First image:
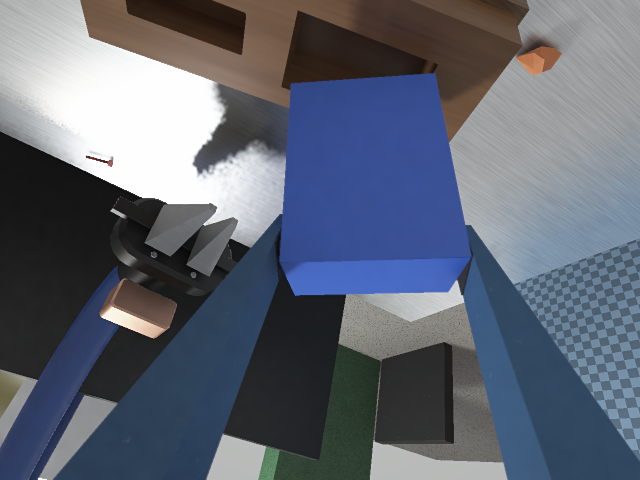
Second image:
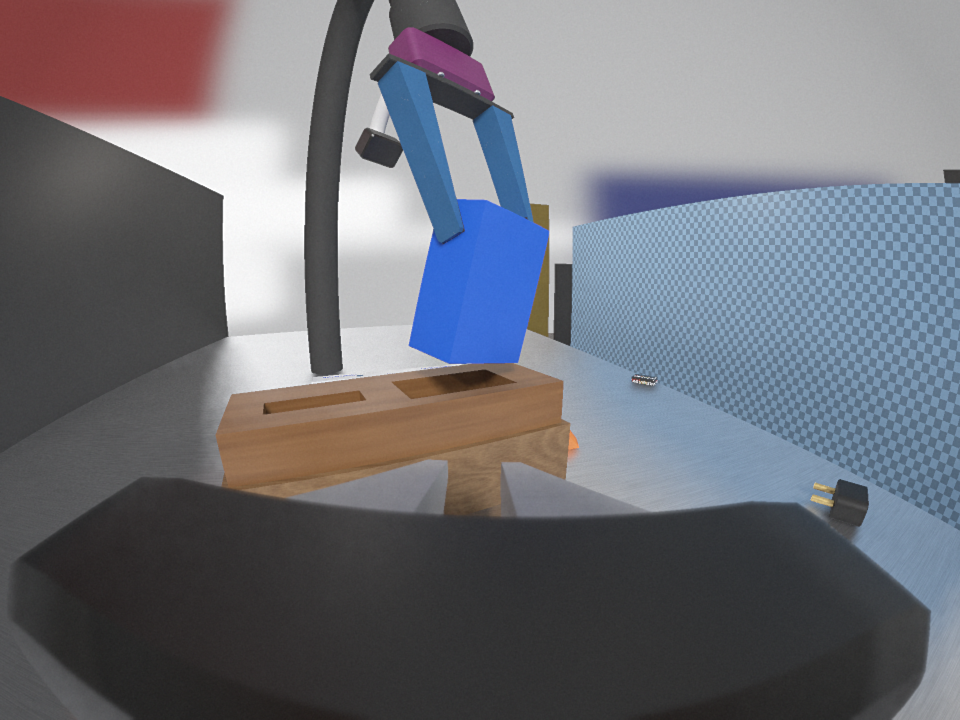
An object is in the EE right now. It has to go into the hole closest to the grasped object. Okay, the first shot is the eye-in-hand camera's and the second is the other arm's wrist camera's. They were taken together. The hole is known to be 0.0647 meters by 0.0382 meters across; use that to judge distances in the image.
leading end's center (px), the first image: (361, 108)
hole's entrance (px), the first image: (354, 76)
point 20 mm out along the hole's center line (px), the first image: (348, 101)
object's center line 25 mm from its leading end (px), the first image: (364, 151)
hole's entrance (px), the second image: (452, 382)
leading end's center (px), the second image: (465, 355)
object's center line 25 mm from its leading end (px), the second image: (475, 312)
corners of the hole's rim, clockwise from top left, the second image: (390, 381), (485, 369), (517, 382), (411, 399)
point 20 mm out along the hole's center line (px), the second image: (452, 348)
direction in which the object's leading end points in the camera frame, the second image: [-0.22, 0.95, 0.21]
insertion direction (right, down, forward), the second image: [0.01, 0.97, 0.24]
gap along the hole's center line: 16.2 mm
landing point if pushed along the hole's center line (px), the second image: (466, 382)
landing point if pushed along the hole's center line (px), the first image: (365, 87)

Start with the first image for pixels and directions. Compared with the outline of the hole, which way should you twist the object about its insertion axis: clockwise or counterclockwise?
Twist it clockwise.

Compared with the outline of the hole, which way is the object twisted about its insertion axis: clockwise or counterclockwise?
It's twisted counterclockwise.

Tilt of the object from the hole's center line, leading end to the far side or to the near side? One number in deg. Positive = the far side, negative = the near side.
-7

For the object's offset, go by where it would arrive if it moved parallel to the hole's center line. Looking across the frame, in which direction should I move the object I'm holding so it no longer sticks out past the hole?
To the left.

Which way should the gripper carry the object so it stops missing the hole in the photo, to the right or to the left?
It should carry it to the left.

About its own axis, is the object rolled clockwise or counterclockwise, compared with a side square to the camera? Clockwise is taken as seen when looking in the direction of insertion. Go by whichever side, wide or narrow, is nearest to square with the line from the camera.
clockwise

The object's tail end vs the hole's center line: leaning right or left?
right

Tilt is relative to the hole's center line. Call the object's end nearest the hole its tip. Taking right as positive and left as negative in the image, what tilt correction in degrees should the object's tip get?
11°

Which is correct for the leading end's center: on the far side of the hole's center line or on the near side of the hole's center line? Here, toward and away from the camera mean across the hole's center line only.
far side

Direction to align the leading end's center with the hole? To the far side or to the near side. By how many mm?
near side, 4.6 mm

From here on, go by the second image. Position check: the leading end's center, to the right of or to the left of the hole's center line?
right

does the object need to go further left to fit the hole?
yes

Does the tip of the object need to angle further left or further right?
Further right

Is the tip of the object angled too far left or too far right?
Too far left
